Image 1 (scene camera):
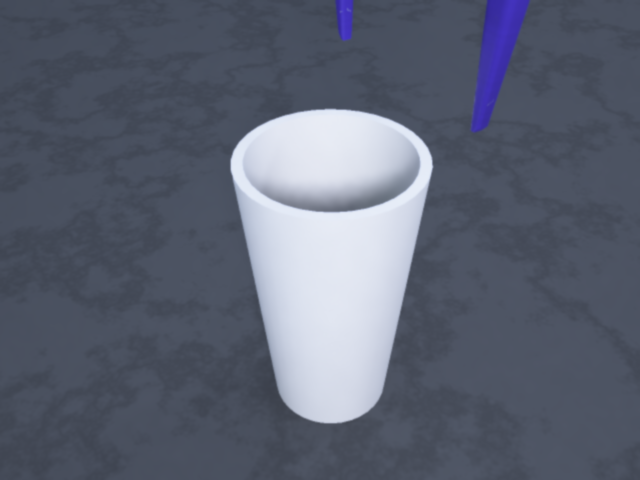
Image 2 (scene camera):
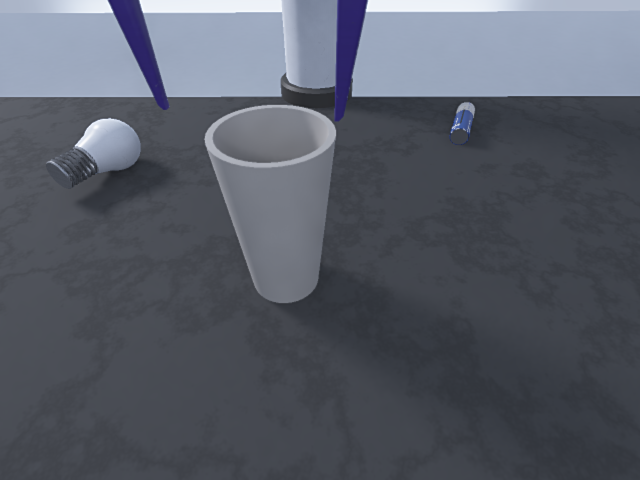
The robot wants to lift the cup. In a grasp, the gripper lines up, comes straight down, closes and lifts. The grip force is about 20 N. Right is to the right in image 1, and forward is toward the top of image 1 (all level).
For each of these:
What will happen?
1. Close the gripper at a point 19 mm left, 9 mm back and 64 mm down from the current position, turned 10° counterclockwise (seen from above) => It's held firmly, and lifts cleanly.
